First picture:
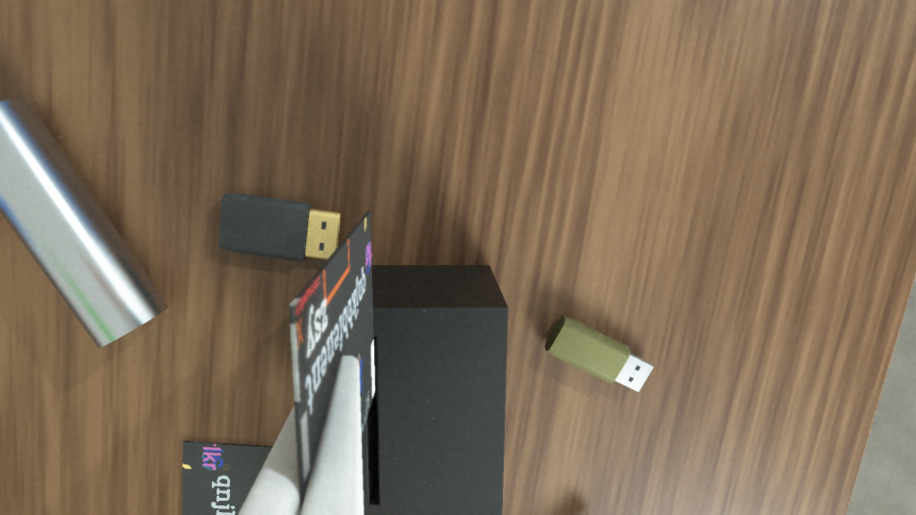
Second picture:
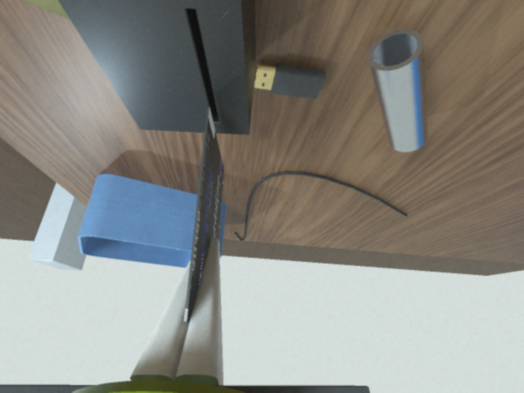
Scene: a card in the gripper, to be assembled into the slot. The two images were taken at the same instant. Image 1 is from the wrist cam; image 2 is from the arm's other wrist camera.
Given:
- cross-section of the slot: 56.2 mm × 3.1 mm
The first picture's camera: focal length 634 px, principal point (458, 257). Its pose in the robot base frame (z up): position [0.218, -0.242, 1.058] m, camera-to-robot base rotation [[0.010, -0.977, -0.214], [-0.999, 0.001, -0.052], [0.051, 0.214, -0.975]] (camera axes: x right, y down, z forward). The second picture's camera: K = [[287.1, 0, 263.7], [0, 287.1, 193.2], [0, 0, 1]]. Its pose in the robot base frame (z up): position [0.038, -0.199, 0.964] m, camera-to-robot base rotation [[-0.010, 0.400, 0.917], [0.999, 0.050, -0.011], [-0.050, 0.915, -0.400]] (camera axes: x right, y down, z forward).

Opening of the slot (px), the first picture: (372, 423)
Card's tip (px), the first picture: (371, 304)
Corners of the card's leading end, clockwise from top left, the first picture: (367, 216), (370, 216), (374, 386), (371, 386)
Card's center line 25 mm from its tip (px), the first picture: (358, 334)
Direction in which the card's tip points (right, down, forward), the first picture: [0.00, -0.23, 0.97]
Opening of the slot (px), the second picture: (206, 78)
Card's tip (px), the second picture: (217, 142)
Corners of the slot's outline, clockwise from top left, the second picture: (185, 9), (195, 9), (219, 122), (213, 122)
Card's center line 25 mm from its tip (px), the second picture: (213, 185)
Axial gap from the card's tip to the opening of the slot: 4 mm
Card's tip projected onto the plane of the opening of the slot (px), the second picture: (217, 136)
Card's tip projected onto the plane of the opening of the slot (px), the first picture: (372, 300)

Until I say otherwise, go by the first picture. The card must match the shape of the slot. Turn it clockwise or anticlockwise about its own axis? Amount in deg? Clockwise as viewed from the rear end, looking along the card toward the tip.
0°

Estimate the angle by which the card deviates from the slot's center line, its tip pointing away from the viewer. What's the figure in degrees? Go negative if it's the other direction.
-2

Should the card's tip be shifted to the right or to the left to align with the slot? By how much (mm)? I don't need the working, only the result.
Right, 8 mm

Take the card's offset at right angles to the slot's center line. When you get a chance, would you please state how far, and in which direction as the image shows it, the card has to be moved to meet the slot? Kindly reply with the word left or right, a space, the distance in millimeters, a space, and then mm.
right 8 mm

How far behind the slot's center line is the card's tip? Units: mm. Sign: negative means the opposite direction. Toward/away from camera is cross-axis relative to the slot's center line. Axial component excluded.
-39

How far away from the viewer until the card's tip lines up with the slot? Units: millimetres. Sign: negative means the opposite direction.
39

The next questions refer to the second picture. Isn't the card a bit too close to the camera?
No

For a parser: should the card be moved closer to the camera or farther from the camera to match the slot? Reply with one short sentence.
It should be moved closer to the camera.
